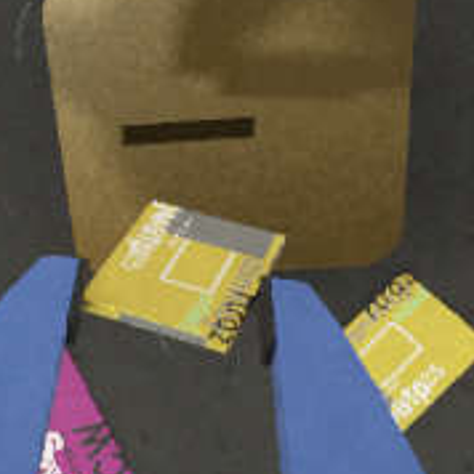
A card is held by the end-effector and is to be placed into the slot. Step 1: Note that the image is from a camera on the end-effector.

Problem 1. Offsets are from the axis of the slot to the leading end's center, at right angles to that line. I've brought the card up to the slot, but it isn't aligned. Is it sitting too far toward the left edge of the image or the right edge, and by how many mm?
The right edge, 6 mm
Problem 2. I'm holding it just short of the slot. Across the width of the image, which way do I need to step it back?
To the left.
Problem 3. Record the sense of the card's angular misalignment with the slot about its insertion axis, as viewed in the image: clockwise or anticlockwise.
clockwise
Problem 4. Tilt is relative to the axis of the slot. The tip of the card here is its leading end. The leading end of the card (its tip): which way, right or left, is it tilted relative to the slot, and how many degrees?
Right, 19°
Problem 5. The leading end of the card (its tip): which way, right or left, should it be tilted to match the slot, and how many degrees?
Left, 19°
